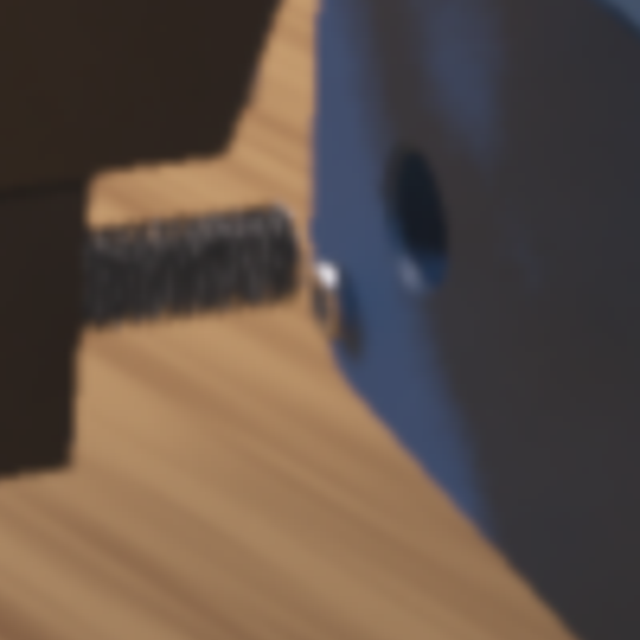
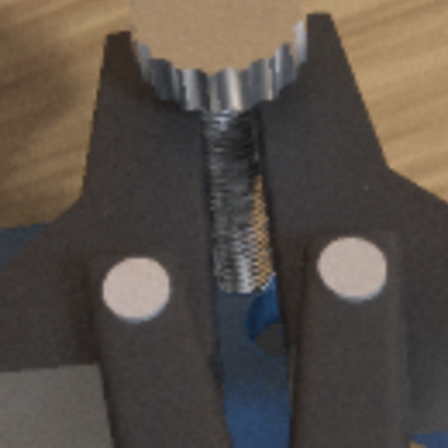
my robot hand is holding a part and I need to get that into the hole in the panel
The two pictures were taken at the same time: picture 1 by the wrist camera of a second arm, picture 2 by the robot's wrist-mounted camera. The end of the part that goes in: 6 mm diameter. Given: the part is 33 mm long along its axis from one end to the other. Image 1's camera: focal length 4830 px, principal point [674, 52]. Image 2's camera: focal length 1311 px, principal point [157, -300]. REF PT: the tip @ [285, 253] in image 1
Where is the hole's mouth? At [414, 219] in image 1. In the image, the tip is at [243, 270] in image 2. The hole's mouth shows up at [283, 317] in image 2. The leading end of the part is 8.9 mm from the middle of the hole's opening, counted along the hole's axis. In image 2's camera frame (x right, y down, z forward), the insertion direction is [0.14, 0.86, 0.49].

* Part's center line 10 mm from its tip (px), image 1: [106, 278]
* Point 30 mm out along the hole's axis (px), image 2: [251, 98]
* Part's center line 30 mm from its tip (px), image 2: [219, 36]
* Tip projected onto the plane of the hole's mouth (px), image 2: [253, 329]
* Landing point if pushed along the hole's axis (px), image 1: [438, 227]
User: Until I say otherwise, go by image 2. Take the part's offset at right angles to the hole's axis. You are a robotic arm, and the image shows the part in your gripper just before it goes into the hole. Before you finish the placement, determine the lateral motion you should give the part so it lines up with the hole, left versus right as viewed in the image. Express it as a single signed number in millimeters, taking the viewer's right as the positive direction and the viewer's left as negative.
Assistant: +3 mm
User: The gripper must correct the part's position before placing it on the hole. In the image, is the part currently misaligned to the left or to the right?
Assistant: To the left
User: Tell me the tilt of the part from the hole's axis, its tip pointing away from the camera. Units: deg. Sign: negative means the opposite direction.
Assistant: 1
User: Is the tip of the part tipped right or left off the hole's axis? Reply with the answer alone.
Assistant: Left
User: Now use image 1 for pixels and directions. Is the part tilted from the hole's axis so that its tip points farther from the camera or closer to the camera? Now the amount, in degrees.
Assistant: Closer, 2°
